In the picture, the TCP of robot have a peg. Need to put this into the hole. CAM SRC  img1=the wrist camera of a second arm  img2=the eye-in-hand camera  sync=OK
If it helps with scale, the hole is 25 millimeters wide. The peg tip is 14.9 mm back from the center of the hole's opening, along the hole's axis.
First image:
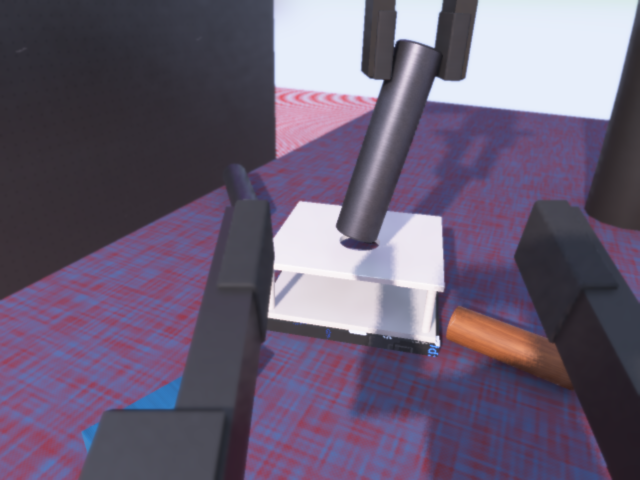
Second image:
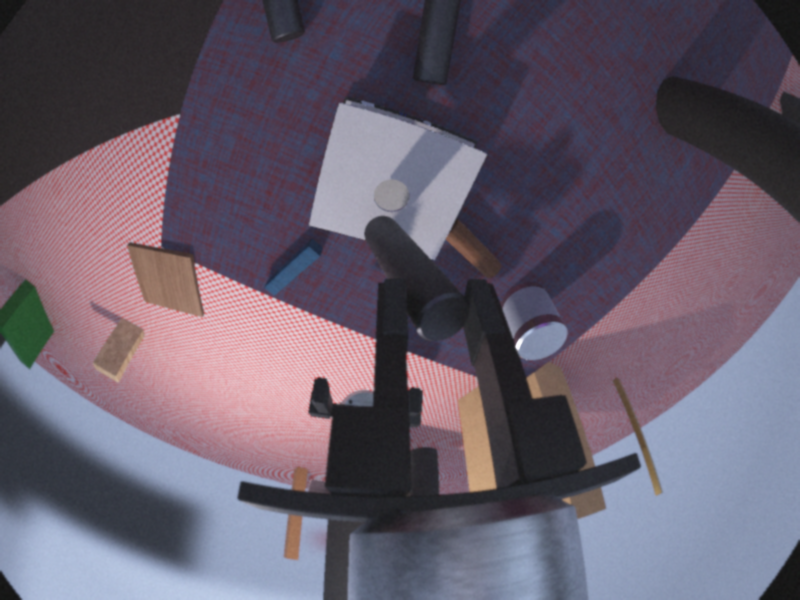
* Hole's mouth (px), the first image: [359, 241]
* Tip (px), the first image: [355, 234]
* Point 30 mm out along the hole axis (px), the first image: [362, 195]
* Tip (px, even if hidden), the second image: [381, 231]
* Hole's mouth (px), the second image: [391, 196]
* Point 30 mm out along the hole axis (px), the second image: [391, 213]
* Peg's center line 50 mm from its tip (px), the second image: [404, 263]
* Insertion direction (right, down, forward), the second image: [0.00, -0.67, 0.75]
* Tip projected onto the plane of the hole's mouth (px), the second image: [381, 222]
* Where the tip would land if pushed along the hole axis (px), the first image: [353, 257]
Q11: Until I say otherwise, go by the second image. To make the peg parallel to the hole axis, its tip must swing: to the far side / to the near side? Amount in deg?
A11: Near side, 7°
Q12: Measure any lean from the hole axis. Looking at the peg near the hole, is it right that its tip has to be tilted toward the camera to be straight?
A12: Yes
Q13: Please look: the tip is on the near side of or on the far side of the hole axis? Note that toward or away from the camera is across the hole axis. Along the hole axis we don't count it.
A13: Far side
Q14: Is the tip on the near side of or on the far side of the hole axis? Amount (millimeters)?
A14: Far side, 21 mm
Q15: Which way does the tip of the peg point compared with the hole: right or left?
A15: Left
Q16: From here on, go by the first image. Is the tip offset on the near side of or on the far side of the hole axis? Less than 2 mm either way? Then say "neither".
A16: Near side
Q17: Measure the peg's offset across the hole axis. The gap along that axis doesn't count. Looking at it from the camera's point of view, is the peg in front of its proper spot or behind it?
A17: front
